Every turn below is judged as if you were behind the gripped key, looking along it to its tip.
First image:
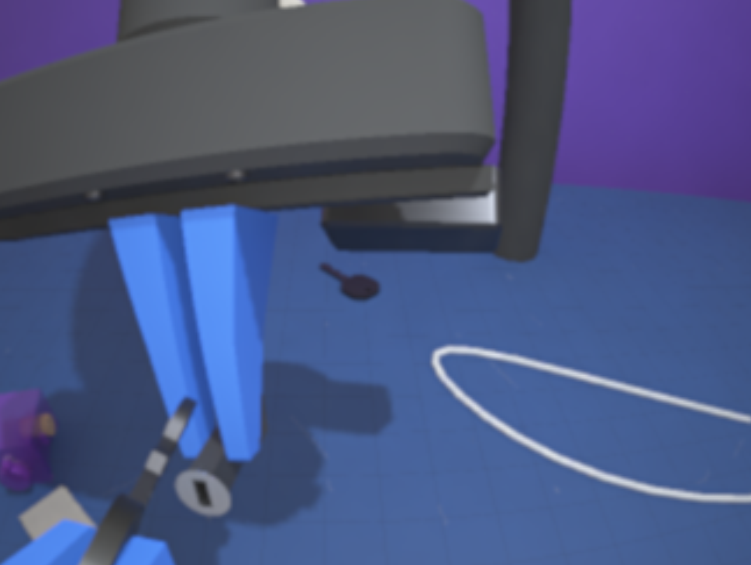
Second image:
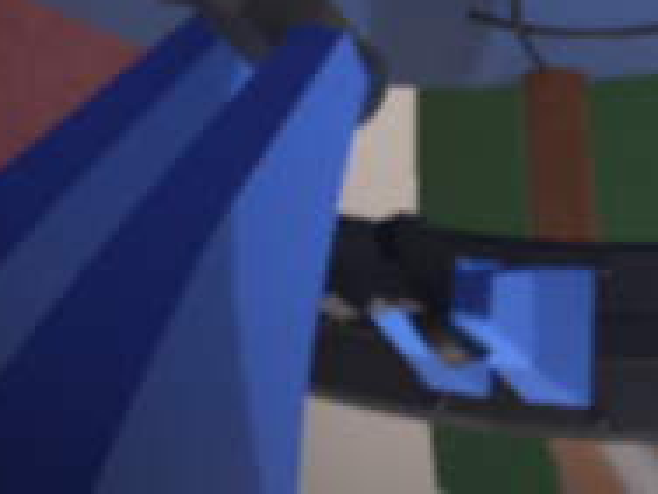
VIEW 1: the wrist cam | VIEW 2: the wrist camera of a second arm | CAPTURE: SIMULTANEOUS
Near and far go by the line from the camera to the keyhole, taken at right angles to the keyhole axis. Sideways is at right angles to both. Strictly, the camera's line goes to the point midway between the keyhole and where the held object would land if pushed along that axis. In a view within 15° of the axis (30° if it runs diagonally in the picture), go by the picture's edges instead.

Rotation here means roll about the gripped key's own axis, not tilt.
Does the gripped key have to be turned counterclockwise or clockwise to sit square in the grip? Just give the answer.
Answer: counterclockwise
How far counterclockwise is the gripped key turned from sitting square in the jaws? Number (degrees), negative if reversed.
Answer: -30
